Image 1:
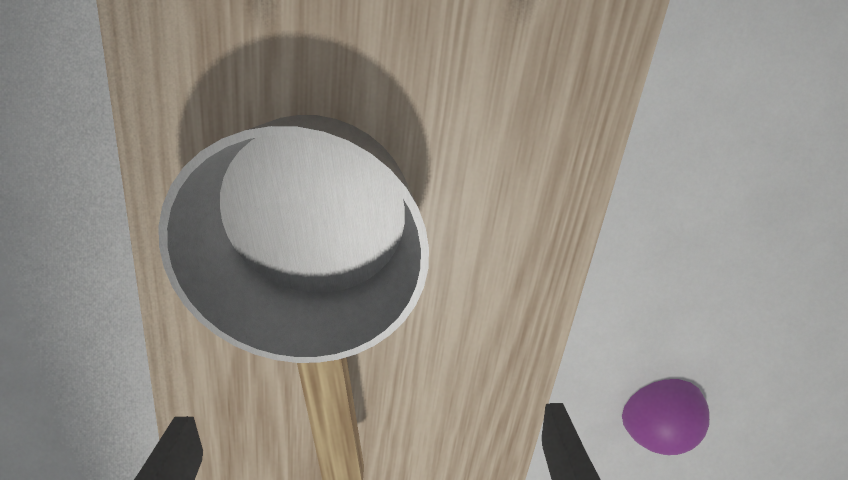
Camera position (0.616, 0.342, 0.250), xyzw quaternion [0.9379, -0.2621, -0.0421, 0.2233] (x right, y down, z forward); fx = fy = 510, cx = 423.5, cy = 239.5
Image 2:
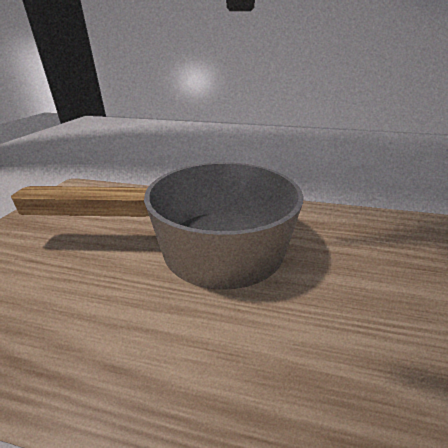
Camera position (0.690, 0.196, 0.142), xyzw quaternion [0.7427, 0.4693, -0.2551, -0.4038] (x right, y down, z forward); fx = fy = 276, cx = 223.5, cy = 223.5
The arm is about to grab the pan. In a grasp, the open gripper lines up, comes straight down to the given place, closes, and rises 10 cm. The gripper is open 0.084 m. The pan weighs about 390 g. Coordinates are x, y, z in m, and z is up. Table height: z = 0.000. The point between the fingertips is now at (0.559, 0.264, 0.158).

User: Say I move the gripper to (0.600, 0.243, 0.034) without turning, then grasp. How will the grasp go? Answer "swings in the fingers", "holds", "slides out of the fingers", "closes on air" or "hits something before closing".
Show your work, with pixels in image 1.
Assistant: Open fingertips: (395, 216) and (576, 211)
Their height above the table: 0.034 m
Way in: clear.
The fingers overlap it by 0.017 m from their tips.
Width at the pads: 0.006 m
Once gripped, the pads press on it about 5° from head-on.
Weight: about 390 g
Center of mass: (311, 242), 0.057 m horizontally from the middle of where it's gripped
The pads can hold that.
Answer: holds
